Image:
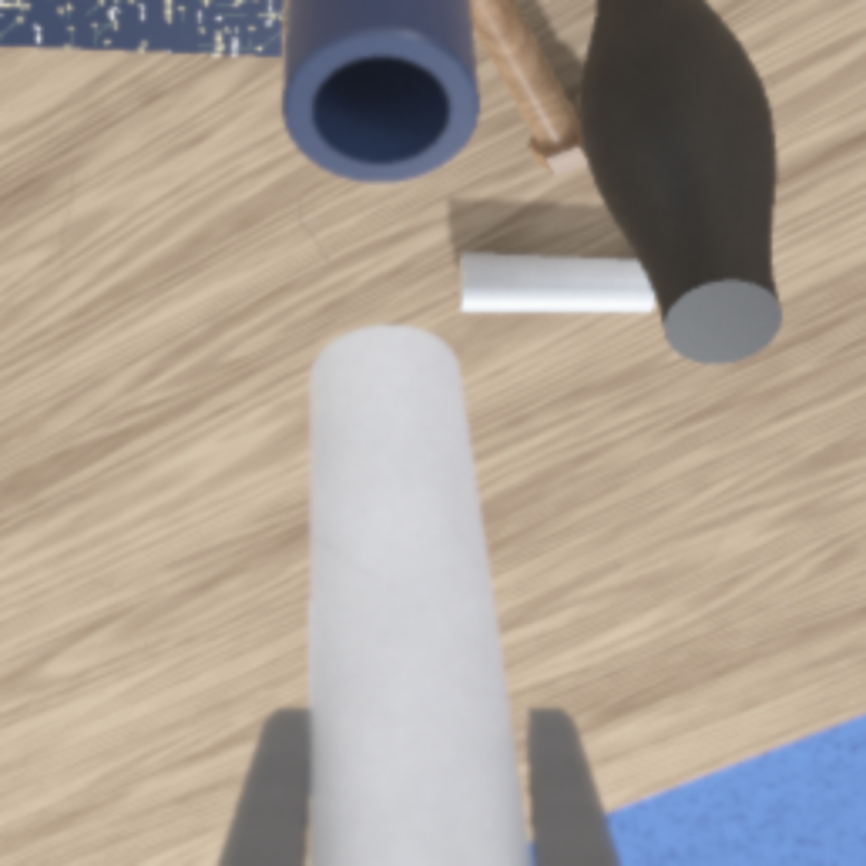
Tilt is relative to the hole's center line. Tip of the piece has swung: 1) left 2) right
1
